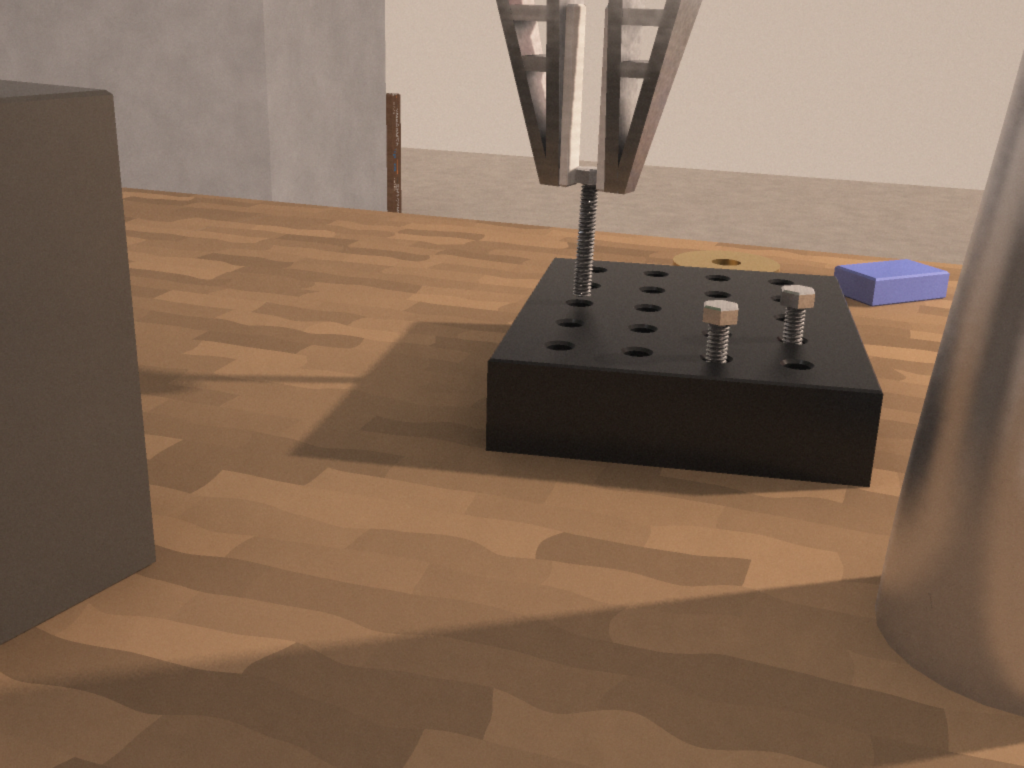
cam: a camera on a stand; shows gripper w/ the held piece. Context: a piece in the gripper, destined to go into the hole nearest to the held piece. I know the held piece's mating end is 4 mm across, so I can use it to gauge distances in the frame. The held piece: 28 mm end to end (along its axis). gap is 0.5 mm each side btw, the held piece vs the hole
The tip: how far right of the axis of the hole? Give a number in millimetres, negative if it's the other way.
0.4
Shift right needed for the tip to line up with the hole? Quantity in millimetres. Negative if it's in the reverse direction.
-0.4
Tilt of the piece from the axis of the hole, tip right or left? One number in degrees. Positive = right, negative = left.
-2
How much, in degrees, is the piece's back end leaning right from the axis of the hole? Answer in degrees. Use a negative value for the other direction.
2
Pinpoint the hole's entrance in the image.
[579, 303]
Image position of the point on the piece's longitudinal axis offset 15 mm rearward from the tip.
[586, 226]
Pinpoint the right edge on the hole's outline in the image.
[590, 303]
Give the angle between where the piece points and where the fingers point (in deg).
3
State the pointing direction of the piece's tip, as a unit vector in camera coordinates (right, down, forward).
[-0.06, 0.96, 0.29]
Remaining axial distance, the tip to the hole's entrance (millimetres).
1.7 mm
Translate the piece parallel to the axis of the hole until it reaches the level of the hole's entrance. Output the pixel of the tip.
[581, 302]
